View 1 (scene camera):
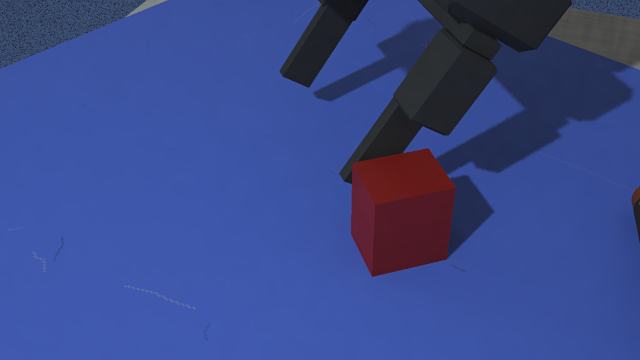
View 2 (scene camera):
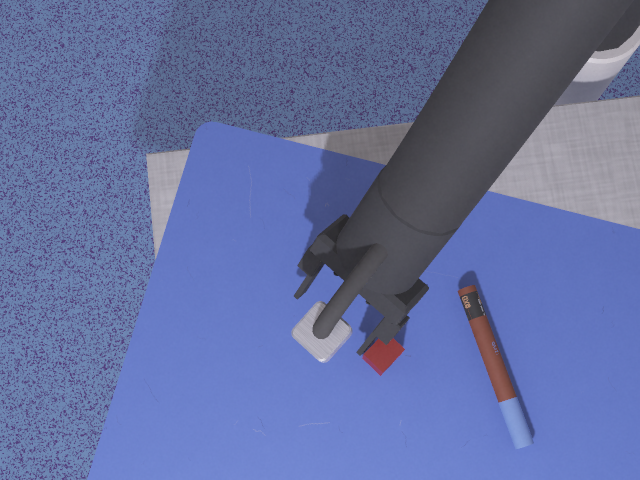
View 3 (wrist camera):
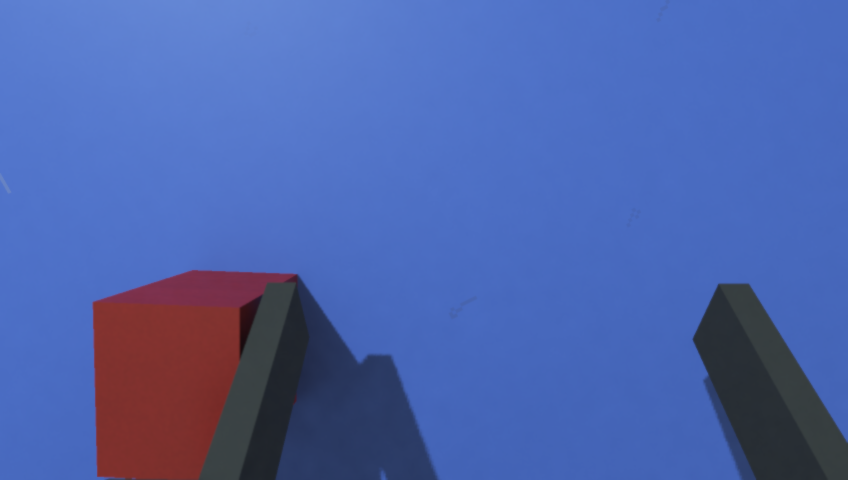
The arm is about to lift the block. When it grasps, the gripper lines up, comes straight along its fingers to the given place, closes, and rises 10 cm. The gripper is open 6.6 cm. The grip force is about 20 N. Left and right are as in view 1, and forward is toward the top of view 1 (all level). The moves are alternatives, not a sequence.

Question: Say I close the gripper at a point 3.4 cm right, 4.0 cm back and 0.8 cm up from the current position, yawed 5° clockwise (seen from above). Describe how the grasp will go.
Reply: It's held firmly, and lifts cleanly.

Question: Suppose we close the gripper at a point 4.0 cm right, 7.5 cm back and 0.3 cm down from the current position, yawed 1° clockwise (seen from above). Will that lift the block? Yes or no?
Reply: No

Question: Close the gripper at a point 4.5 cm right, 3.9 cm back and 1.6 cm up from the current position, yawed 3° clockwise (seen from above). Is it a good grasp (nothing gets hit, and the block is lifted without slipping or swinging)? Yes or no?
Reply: No

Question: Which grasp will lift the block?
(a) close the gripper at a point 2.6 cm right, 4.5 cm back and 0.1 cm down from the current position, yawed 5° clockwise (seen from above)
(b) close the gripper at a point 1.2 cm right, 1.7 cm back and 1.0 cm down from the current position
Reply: (a)

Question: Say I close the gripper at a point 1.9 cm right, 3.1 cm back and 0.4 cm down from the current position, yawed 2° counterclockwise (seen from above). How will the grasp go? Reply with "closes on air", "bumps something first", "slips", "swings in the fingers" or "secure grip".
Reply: secure grip
